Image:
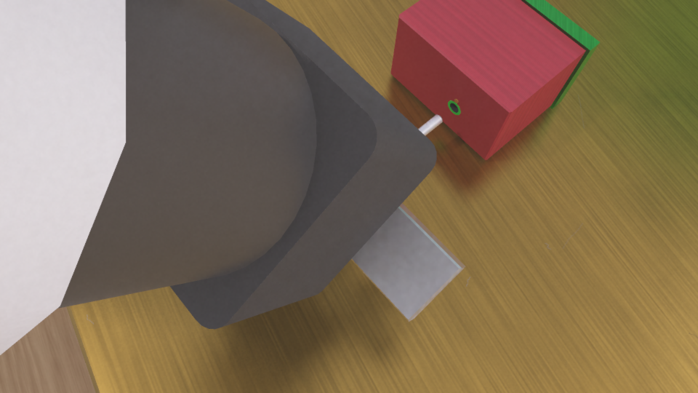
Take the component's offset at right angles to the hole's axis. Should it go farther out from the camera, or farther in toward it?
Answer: Farther out from the camera, 1.7 mm.

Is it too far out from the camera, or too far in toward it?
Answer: Too far in toward the camera, 1.7 mm.

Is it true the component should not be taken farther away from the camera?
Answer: No
